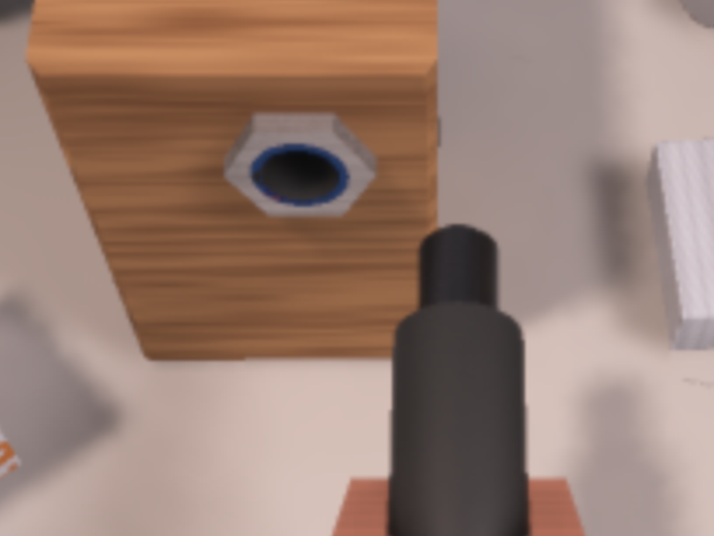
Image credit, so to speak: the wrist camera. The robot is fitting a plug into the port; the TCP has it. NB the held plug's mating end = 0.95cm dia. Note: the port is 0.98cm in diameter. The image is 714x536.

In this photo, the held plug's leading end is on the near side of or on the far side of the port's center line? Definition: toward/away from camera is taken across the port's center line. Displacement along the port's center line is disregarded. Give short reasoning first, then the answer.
Leading end at [458, 241], port at [299, 175]
Gap along the axis ≈ 10.9 mm
Pushed straight in, it lands at [457, 168]
Its miss has a component of 12.7 px to the near side
Scale that way ≈ 5.17 px/mm
Offset = 12.7 / 5.17 = 2.5 mm
So: near side

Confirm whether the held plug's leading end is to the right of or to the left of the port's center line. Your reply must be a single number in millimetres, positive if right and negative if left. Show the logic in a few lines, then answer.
Leading end at [458, 241], port at [299, 175]
Gap along the axis ≈ 10.9 mm
Pushed straight in, it lands at [457, 168]
Its miss has a component of 157.6 px right
Scale that way ≈ 8.15 px/mm
Offset = 157.6 / 8.15 = 19.3 mm
So: 19.3

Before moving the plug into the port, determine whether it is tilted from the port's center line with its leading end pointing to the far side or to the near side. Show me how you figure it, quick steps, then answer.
If it were straight, the plug would be seen about 55° from end-on
It's seen about 52° from end-on
Its rear end leans 55 - 52 = 3° to the near side, so its leading end points to the far side
So: far side
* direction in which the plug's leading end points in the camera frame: [0.00, -0.89, 0.46]
